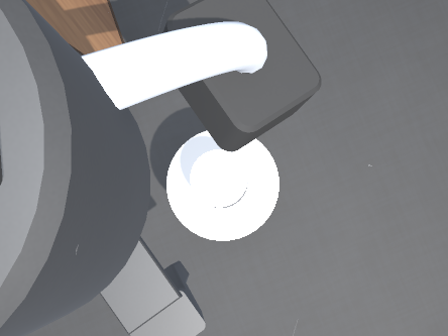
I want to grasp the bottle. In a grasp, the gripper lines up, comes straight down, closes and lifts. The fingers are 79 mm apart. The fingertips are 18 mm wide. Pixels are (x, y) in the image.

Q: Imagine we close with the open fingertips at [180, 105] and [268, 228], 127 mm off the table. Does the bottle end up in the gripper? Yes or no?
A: Yes
